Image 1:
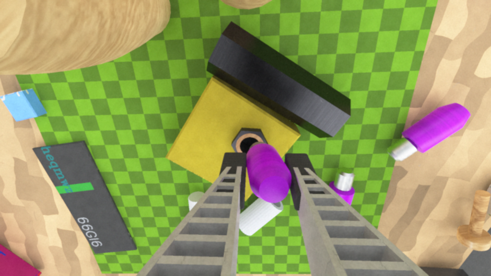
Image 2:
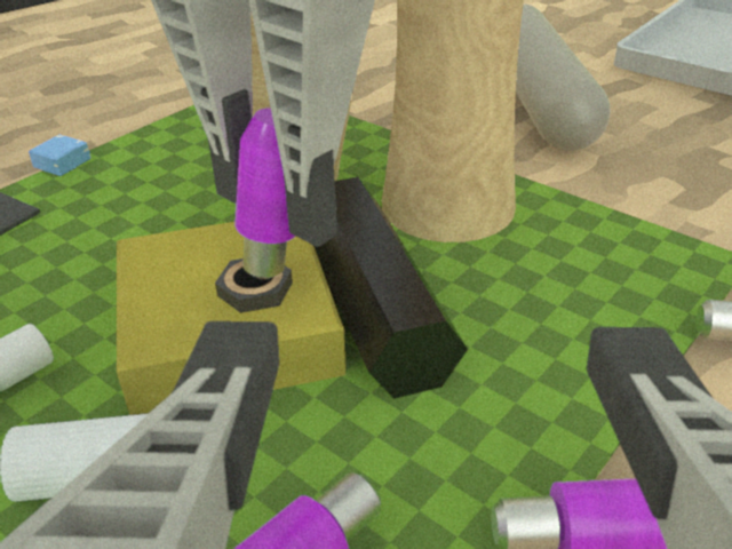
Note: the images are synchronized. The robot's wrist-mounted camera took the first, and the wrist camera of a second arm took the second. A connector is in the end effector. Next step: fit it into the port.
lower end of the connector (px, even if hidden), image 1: (258, 150)
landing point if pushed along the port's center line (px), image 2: (264, 283)
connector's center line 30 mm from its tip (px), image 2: (272, 171)
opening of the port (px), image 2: (253, 276)
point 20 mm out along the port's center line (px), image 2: (245, 215)
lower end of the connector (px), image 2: (263, 270)
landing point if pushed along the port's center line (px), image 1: (258, 146)
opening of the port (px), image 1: (250, 146)
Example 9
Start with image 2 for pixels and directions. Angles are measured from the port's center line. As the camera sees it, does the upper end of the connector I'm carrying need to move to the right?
No
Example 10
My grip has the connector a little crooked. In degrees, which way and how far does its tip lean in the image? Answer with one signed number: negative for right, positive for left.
10°
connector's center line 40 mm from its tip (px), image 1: (271, 184)
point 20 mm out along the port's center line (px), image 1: (249, 164)
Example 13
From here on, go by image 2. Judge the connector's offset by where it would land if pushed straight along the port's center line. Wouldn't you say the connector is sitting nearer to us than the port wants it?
Yes
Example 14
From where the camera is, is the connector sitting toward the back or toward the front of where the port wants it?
front
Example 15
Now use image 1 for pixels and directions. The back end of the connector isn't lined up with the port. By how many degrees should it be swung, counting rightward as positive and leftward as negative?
-6°
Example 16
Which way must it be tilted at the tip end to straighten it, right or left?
right
